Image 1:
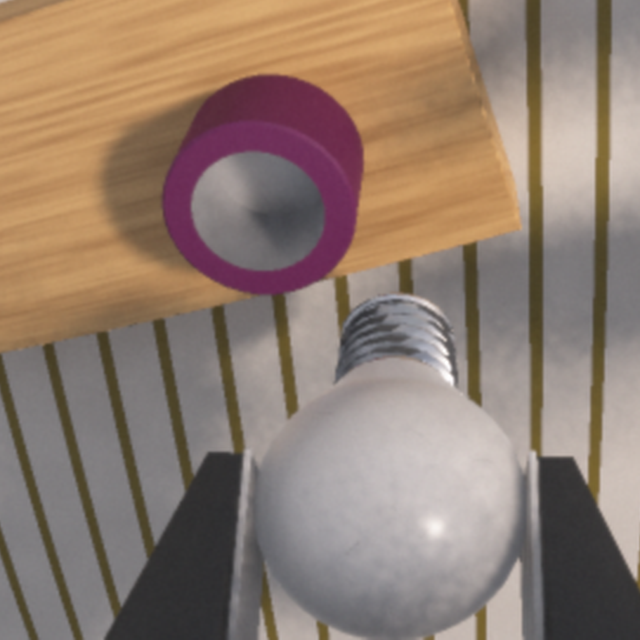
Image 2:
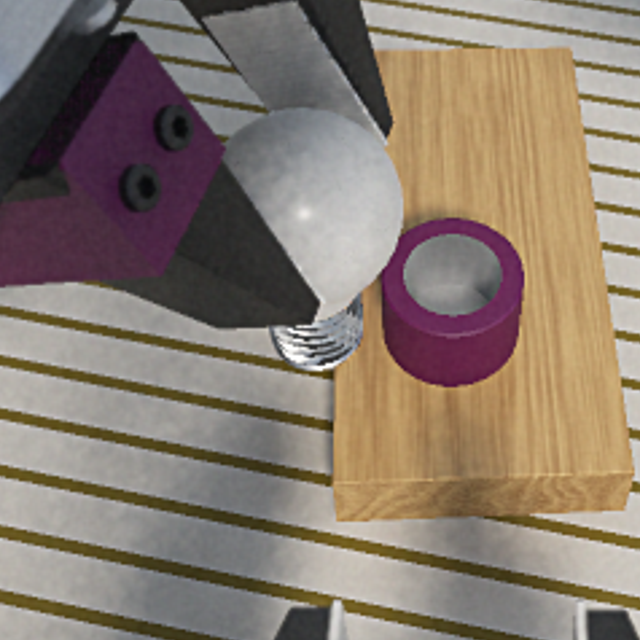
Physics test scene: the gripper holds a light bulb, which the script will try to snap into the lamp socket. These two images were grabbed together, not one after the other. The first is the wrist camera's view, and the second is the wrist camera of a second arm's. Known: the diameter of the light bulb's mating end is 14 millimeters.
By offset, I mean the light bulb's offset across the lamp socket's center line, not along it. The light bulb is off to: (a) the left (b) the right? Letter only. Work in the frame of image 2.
a
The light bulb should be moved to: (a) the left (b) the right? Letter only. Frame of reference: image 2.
b
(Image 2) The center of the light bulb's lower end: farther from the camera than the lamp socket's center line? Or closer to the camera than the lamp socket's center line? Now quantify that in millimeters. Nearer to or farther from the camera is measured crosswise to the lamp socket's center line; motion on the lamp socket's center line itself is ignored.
10 mm closer
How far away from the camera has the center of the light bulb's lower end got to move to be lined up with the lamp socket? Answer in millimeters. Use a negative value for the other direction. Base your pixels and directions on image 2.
+10
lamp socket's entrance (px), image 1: (257, 212)
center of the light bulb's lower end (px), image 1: (398, 338)
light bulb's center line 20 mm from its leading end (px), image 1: (393, 443)
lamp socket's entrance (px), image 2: (452, 273)
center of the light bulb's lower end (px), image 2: (317, 332)
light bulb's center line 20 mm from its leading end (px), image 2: (307, 254)
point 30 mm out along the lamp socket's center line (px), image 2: (456, 148)
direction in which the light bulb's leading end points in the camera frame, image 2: [-0.03, 0.68, 0.73]
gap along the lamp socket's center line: 0 mm
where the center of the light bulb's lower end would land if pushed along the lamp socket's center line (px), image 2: (317, 333)
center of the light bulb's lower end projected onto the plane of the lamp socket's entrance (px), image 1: (398, 337)
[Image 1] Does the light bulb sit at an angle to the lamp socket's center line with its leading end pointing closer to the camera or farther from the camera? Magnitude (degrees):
0°
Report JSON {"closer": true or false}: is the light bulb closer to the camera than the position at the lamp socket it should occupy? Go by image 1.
{"closer": false}
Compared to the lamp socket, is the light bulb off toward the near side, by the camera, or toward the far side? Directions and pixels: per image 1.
Toward the far side, 14 mm.
